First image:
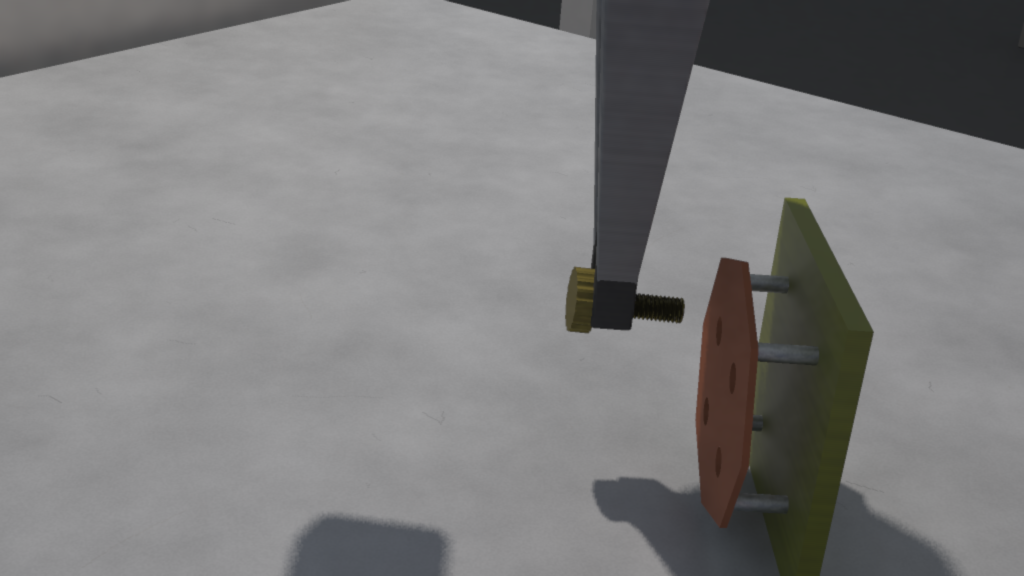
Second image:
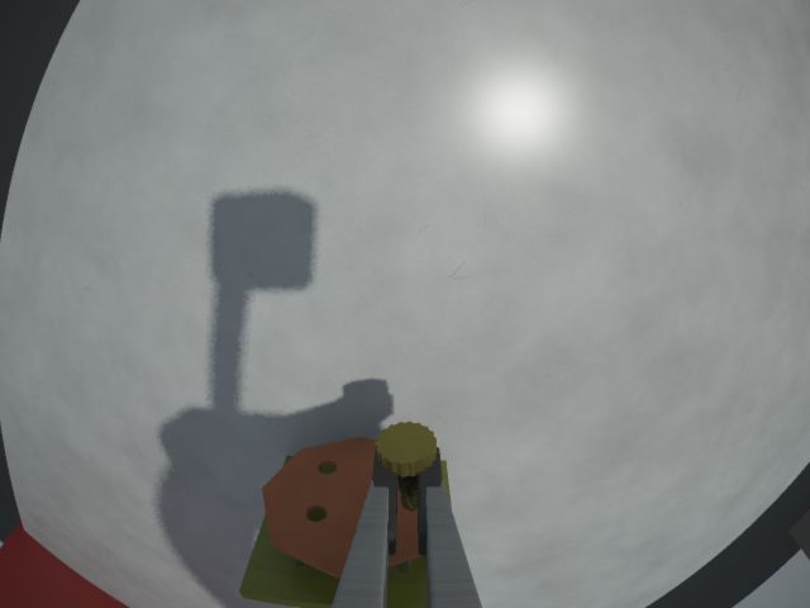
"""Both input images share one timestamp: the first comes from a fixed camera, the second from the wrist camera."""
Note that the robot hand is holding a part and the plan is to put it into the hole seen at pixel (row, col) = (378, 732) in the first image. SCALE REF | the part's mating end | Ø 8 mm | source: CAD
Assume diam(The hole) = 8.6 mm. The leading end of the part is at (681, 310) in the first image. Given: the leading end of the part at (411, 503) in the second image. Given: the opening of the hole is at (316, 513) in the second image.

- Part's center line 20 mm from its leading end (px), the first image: (615, 303)
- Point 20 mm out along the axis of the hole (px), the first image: (659, 373)
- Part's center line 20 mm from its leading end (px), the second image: (408, 468)
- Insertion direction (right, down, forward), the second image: [0.00, 0.94, 0.35]
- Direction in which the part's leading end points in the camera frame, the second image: [0.07, 0.91, 0.41]
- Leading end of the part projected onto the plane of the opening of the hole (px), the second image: (411, 518)
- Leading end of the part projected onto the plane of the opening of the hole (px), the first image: (714, 313)
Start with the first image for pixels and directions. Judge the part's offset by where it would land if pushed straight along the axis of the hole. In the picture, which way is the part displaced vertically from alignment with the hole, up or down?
Up
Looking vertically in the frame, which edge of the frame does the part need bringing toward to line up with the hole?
The bottom edge
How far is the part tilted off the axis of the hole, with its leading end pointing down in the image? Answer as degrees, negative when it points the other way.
+2
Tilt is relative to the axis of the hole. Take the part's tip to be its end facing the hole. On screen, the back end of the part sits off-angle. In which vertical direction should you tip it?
Down
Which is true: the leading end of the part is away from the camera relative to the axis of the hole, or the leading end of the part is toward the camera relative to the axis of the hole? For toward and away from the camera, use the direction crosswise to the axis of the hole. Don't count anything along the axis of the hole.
Away
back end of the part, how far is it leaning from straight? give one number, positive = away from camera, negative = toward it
-5°
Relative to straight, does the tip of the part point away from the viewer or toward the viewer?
away
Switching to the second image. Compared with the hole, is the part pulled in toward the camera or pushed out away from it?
Pulled in
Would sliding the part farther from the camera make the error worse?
No
